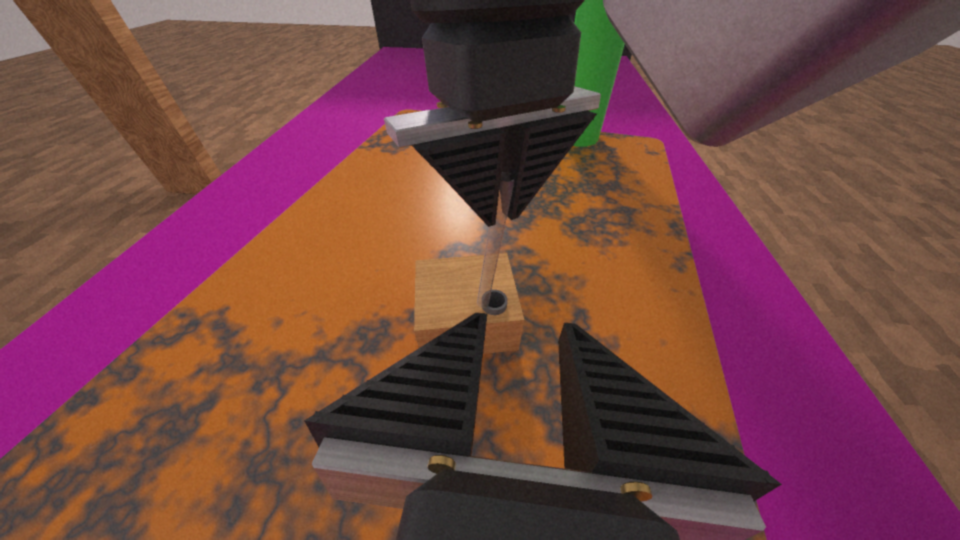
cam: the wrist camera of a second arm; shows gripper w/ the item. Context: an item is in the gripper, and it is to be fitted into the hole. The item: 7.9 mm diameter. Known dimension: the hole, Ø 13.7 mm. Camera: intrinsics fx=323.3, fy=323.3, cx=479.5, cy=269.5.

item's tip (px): (482, 303)
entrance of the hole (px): (494, 299)
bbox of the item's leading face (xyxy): [476, 298, 488, 308]
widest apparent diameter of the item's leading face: 12 px
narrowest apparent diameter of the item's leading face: 10 px
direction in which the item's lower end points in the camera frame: [-0.10, 0.66, 0.75]
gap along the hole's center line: 1 mm
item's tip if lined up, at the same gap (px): (494, 299)
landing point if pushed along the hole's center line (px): (482, 303)

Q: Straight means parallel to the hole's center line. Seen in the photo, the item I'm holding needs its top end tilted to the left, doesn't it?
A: Yes

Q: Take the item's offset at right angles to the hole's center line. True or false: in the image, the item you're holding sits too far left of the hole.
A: True

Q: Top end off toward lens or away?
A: toward

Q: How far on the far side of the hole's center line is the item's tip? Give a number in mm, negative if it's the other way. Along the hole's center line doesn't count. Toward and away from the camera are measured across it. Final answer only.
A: -4
